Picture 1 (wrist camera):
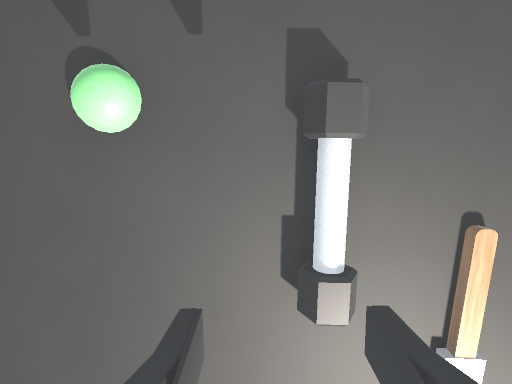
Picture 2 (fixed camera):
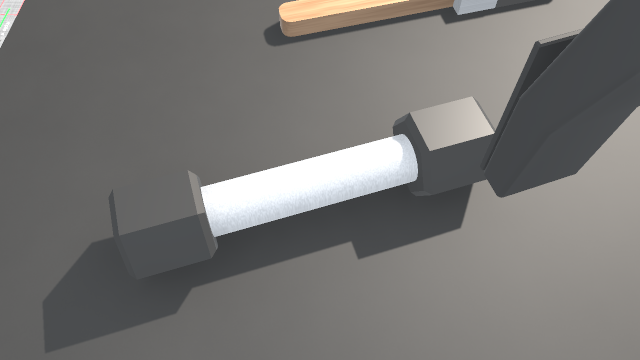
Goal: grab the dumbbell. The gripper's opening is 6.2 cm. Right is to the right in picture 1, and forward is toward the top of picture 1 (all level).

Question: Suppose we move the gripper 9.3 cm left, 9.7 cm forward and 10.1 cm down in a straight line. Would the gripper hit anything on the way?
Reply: No
